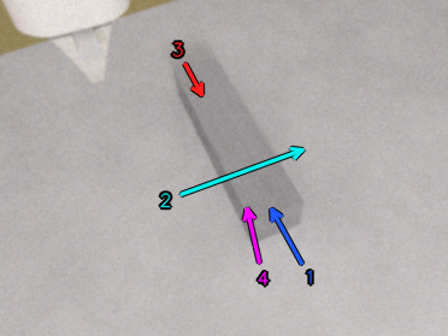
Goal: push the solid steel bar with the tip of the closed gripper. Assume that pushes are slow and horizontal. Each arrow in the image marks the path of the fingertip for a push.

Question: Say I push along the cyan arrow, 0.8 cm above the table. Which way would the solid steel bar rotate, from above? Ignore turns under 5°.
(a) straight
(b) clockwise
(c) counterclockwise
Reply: c

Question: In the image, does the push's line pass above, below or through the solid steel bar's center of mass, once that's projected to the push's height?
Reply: Below it

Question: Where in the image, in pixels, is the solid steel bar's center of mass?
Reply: (231, 139)

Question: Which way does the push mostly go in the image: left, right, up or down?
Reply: right
